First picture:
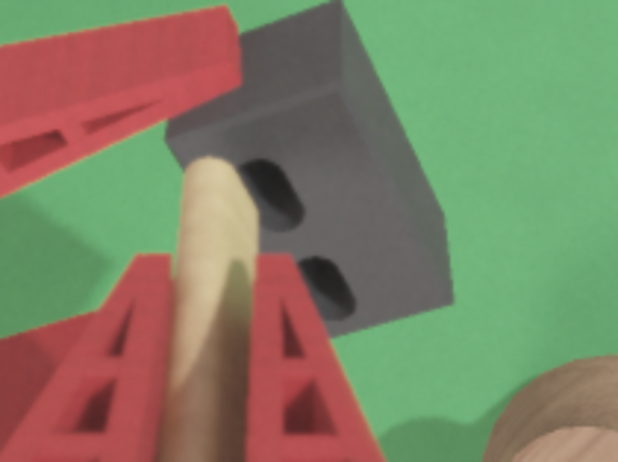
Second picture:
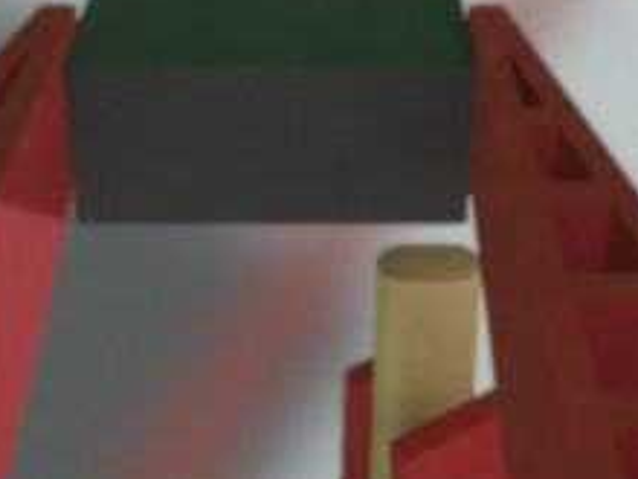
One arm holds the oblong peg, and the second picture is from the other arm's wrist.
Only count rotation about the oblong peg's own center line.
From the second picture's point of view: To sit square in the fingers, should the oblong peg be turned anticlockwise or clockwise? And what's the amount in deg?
anticlockwise, 23°
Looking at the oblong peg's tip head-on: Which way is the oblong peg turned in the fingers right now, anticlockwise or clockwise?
clockwise
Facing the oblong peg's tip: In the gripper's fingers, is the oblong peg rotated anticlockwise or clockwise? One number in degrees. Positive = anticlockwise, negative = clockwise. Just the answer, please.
-23
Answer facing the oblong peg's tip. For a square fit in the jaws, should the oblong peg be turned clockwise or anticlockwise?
anticlockwise
